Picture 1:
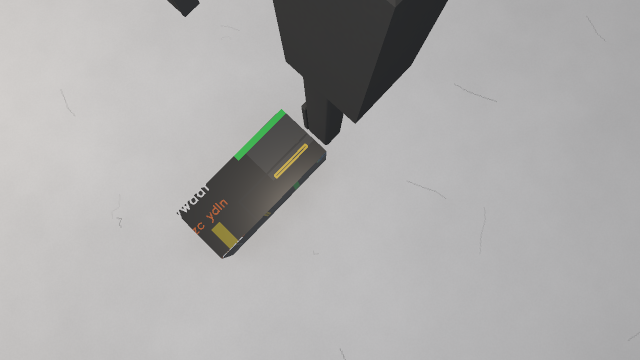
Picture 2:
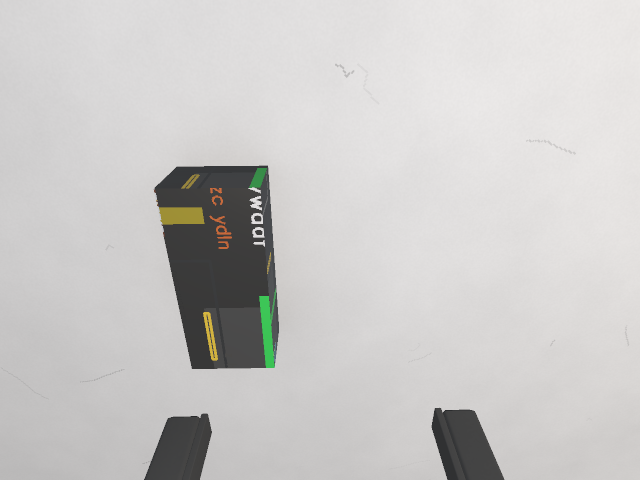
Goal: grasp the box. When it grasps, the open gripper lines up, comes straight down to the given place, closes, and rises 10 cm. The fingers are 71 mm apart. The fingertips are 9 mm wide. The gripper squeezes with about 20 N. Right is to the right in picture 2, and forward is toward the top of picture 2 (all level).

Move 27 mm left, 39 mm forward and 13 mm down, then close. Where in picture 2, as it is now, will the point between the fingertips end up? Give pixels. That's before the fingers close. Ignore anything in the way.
(230, 297)

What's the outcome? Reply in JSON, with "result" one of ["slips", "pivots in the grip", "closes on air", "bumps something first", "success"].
{"result": "closes on air"}

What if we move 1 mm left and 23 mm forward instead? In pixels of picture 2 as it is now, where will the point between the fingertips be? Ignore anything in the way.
(318, 367)

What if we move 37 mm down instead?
(319, 340)

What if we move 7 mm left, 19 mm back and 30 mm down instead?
(303, 388)

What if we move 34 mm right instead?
(427, 418)

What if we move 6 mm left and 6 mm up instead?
(301, 438)

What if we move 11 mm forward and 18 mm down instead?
(320, 353)
